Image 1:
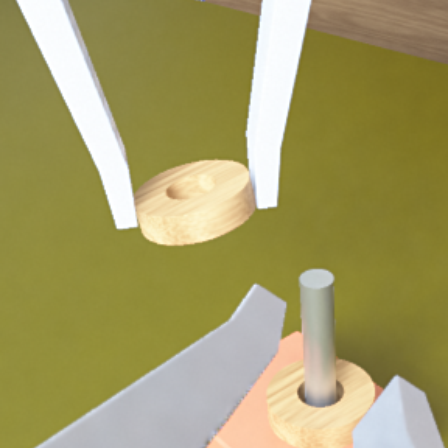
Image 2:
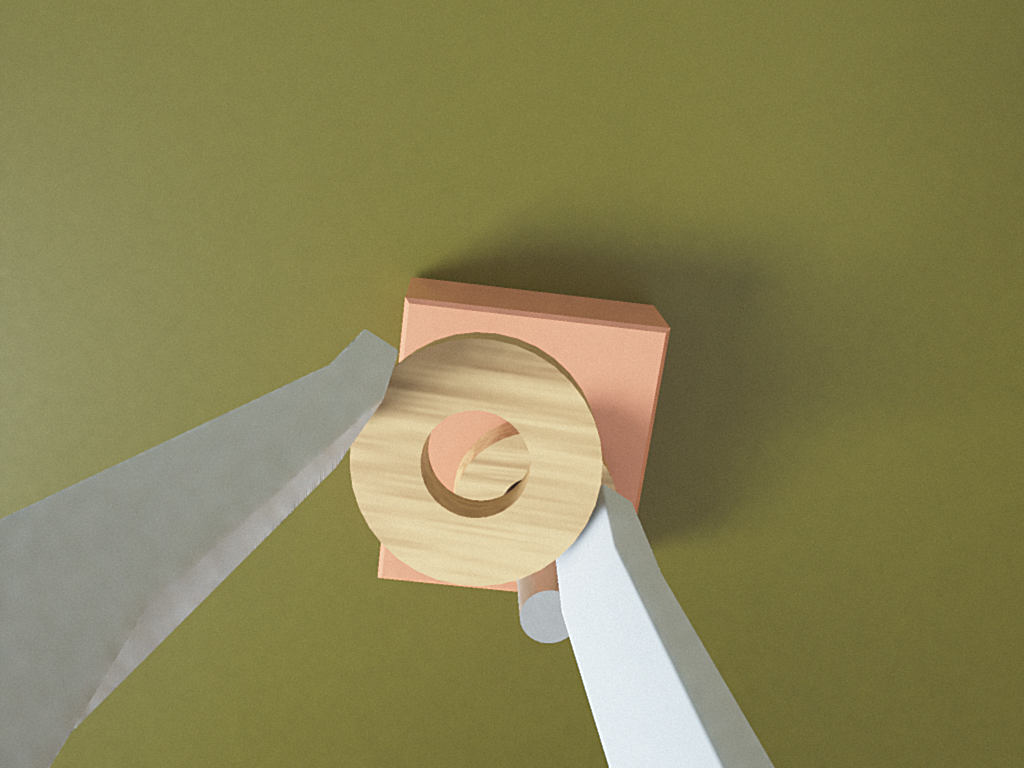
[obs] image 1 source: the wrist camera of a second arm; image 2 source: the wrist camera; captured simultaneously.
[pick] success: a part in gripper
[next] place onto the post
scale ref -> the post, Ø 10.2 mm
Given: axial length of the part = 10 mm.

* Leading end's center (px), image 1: [199, 215]
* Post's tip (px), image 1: [316, 278]
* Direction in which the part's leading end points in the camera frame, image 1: [0.18, 0.82, 0.55]
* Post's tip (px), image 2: [549, 616]
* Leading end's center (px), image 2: [479, 450]
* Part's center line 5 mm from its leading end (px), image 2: [477, 457]
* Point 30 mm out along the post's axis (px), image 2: [563, 723]
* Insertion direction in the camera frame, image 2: [-0.02, -0.30, 0.95]
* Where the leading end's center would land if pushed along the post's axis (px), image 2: [479, 419]
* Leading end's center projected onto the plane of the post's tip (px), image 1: [203, 253]

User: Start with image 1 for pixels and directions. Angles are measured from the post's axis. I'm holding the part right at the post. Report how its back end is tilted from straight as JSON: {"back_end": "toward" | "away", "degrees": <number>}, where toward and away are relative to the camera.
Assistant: {"back_end": "away", "degrees": 4}

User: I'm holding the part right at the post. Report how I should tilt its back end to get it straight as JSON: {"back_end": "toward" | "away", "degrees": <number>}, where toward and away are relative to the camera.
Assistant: {"back_end": "toward", "degrees": 4}

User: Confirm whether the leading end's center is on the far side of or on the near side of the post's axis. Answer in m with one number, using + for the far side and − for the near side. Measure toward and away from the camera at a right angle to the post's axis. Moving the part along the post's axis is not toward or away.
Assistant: 0.0181

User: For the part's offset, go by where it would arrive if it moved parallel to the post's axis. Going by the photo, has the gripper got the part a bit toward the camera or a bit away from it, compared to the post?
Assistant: A bit away from the camera, 18.1 mm.

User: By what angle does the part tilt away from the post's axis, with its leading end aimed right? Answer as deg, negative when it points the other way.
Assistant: 9

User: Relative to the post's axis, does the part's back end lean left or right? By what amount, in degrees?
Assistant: Left, 9°

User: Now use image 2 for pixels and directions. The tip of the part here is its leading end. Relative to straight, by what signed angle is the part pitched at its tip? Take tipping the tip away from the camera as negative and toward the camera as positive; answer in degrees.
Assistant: -9°

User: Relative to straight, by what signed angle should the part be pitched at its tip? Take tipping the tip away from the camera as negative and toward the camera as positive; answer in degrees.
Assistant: +9°
